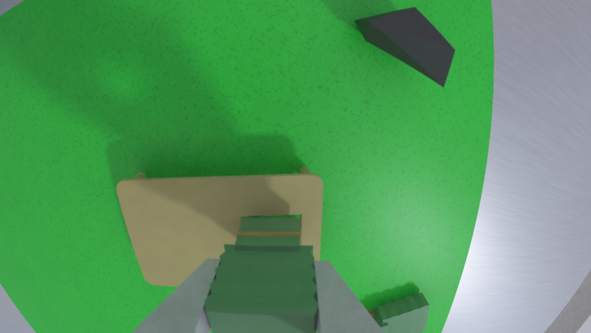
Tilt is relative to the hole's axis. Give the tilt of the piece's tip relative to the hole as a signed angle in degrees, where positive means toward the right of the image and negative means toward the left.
+5°

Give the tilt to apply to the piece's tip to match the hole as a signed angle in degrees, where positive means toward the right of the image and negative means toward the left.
-5°

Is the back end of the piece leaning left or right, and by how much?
Left, 5°

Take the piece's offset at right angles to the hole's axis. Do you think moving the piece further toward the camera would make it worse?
Yes

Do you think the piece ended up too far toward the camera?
Yes
